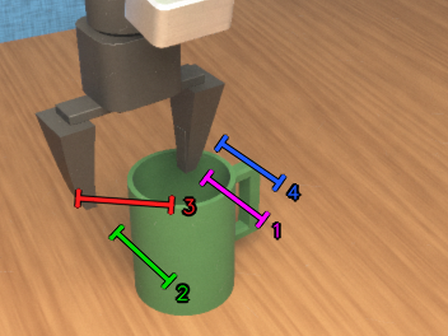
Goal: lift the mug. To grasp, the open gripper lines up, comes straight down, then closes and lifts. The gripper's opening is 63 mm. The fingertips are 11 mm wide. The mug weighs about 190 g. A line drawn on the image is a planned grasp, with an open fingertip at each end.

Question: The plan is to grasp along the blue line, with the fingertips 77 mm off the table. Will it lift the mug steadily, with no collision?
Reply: No.
